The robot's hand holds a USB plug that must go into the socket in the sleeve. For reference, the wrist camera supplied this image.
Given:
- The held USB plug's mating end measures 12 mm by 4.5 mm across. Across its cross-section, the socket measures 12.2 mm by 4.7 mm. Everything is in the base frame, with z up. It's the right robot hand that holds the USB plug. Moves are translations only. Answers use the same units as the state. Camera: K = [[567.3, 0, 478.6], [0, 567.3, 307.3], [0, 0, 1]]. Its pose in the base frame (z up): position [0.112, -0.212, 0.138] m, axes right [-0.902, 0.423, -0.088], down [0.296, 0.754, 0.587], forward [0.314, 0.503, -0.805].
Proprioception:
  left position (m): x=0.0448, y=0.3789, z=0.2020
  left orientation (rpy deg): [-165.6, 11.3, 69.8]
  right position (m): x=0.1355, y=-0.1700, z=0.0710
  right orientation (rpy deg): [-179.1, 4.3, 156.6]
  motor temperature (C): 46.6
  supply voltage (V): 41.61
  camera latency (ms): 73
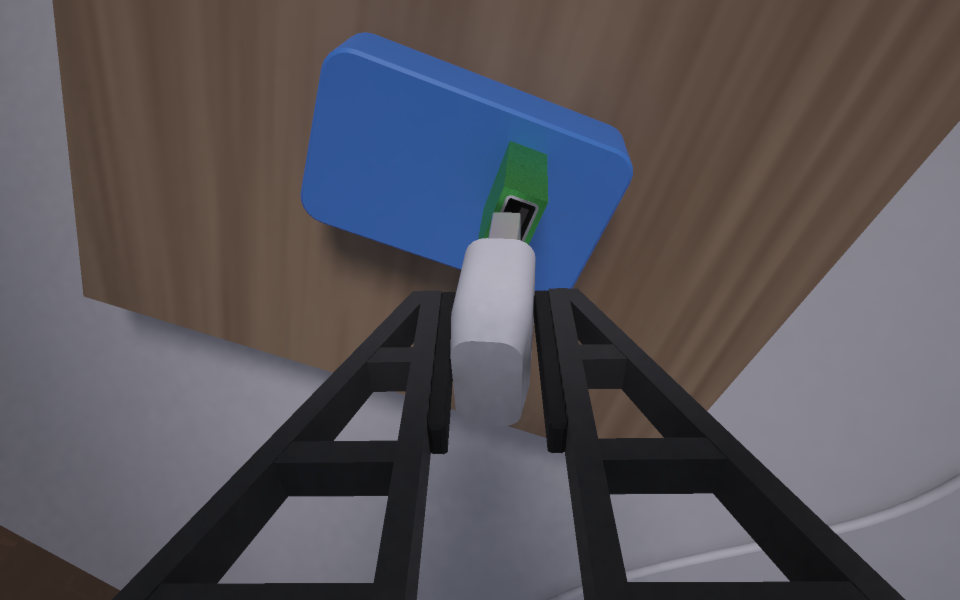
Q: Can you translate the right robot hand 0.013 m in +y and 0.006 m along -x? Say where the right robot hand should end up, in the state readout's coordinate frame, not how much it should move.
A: x=0.1295, y=-0.1570, z=0.0710

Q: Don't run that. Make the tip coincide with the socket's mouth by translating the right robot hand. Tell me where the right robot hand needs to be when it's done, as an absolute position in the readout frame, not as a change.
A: x=0.1347, y=-0.1708, z=0.0695
